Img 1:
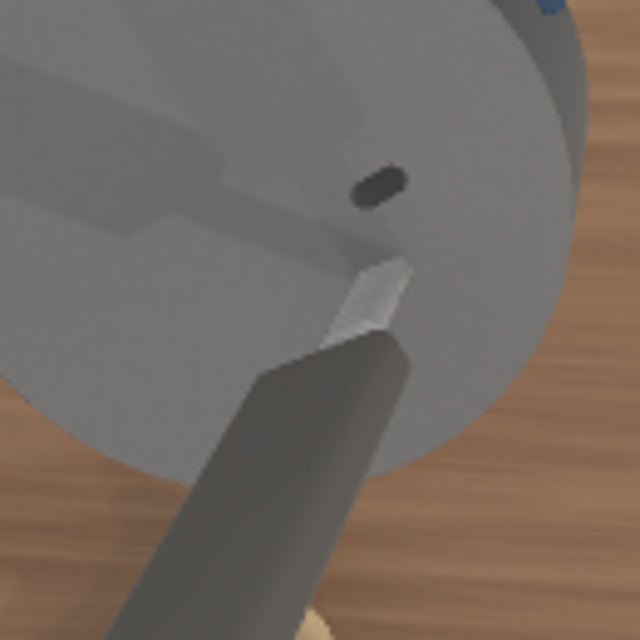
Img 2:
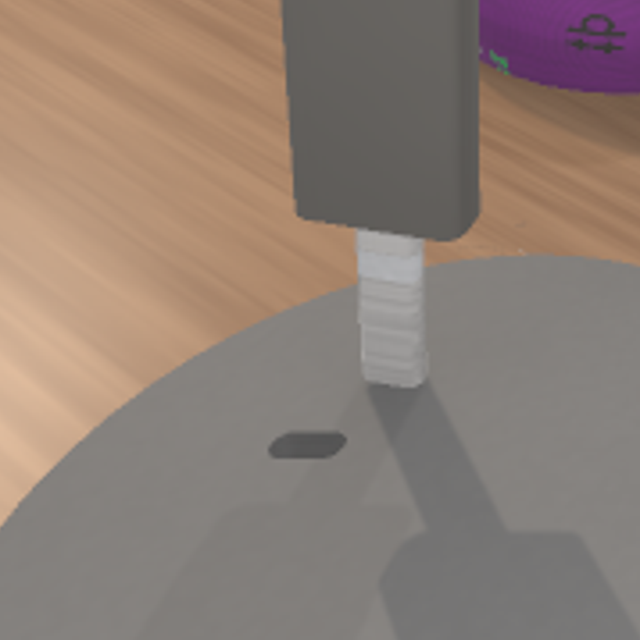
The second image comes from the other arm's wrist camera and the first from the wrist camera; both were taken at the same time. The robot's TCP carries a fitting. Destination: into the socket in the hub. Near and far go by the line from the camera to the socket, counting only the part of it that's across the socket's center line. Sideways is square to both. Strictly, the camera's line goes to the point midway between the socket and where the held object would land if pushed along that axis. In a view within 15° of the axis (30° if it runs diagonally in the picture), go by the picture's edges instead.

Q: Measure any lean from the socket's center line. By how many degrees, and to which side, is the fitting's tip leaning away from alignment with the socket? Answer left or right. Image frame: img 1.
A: 4 degrees, right
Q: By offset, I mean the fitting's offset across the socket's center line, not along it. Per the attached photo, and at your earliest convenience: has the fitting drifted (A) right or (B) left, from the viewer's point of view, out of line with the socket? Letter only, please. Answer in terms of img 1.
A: A
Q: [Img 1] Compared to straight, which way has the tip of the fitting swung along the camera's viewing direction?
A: Toward the camera
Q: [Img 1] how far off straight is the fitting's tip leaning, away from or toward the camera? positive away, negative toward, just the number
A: -4°
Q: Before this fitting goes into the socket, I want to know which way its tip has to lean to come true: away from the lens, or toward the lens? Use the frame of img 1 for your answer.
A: Away from the lens
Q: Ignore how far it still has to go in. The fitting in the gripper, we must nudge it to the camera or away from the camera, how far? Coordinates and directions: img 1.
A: To the camera, 5.0 mm.
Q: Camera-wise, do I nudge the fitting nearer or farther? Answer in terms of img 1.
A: nearer
